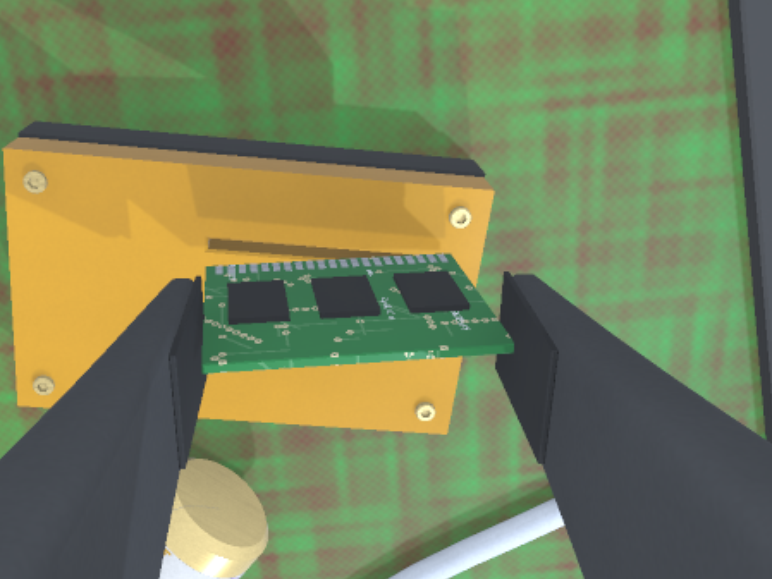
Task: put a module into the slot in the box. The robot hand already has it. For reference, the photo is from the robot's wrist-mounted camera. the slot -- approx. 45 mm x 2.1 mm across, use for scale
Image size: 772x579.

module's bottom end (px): (329,263)
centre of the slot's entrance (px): (329,254)
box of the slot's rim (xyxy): [207, 239, 449, 268]
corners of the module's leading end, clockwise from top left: (207,265), (448,252), (447,260), (208,273)
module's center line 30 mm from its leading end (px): (356,344)
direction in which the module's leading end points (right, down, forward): [-0.11, -0.40, 0.91]
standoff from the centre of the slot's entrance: 4.3 mm
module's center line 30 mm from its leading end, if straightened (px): (339,342)
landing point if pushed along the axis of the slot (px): (328,254)

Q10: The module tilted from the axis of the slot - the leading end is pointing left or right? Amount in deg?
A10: left, 5°

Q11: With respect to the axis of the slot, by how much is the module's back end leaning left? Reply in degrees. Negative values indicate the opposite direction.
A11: -5

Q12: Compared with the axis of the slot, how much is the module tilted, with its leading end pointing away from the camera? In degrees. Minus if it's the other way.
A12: -2

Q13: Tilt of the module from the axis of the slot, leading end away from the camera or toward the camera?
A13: toward

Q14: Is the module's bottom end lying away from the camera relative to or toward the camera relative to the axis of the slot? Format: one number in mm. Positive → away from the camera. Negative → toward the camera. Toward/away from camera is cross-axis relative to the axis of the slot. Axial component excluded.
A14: 0.0

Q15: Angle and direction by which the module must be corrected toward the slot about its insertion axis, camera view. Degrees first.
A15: 6° clockwise
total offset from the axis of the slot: 0.1 mm
